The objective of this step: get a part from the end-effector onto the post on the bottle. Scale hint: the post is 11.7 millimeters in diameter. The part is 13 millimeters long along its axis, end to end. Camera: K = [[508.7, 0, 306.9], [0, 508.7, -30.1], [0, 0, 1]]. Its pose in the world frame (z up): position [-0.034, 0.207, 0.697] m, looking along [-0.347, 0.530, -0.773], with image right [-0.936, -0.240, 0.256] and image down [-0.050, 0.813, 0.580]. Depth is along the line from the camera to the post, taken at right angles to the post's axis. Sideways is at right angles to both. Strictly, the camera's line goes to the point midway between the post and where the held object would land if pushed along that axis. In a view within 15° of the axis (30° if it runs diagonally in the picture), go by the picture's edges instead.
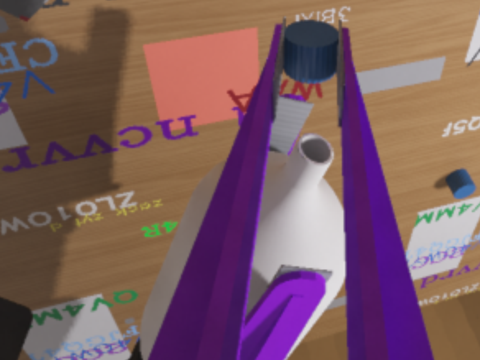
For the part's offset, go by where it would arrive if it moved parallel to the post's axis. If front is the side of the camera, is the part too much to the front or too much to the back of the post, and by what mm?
Too much to the back, 21.3 mm.
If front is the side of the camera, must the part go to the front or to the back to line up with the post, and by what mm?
To the front, 21.3 mm.
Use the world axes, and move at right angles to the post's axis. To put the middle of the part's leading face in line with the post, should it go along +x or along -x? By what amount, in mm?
+x, 1.8 mm
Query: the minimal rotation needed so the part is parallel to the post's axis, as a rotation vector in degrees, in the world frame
[-13, 2, -15]
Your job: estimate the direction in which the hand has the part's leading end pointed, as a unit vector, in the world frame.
[-0.14, 0.96, 0.22]
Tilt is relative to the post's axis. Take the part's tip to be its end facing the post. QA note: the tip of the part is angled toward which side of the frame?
Right
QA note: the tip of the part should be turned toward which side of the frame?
Left
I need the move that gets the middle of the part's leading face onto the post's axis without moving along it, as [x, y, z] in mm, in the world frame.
[1.8, -0.1, 25.3]
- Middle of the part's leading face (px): (309, 67)
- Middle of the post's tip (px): (315, 148)
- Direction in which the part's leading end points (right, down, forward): [-0.05, 0.92, 0.39]
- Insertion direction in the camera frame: [-0.35, 0.80, 0.49]
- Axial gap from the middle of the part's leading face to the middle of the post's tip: 8.6 mm
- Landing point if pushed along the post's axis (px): (300, 85)
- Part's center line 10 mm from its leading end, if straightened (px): (320, 46)
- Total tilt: 19.9°
